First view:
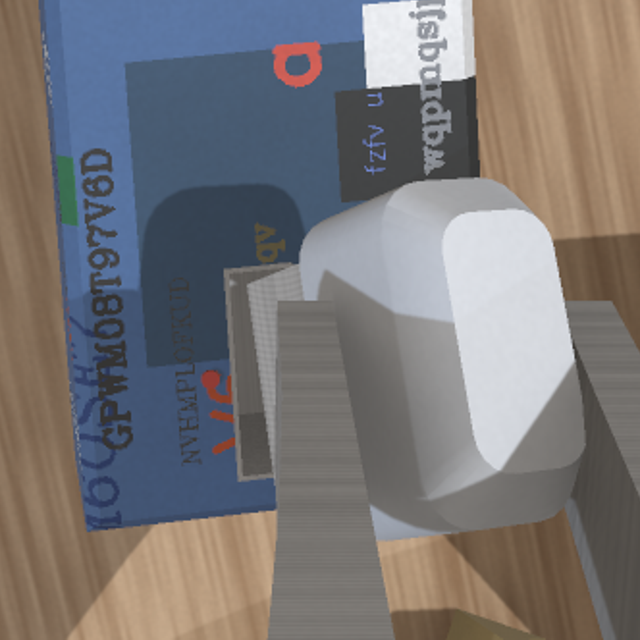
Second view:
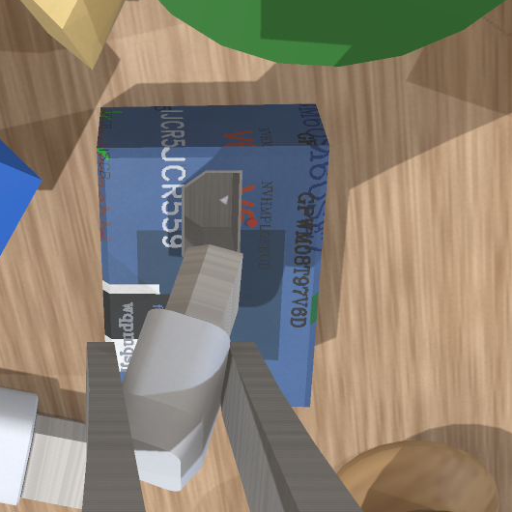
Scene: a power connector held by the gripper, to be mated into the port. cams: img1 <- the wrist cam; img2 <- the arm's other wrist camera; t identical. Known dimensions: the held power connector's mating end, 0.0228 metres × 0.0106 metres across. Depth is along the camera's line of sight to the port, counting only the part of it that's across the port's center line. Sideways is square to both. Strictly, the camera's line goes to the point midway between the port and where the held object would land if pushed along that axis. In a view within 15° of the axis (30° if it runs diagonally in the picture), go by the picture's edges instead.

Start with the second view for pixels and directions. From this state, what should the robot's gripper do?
Swing the power connector's tail end 21° right and 25° to the near side, pivoting on its leading end. Roll it 4° counterclockwise, as seen from its tail end. Shift the power connector 3.0 mm to the near side. Then push it straight in.

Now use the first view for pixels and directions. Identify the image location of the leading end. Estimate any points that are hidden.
(308, 394)

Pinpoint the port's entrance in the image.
(285, 370)

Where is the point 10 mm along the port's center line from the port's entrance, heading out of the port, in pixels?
(301, 406)

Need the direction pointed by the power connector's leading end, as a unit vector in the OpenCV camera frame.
[-0.38, 0.33, 0.86]

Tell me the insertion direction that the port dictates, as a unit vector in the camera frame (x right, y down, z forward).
[-0.11, -0.15, 0.98]

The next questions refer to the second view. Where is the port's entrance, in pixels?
(211, 221)

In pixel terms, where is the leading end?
(213, 274)

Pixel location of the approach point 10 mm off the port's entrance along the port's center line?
(213, 249)

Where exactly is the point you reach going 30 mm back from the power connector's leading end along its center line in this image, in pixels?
(166, 415)

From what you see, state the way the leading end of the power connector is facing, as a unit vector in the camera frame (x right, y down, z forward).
[0.38, -0.78, 0.50]

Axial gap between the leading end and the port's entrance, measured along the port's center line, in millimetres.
14.2 mm

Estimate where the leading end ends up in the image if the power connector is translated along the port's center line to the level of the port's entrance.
(210, 234)

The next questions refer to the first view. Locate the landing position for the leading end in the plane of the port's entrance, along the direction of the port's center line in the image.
(285, 343)
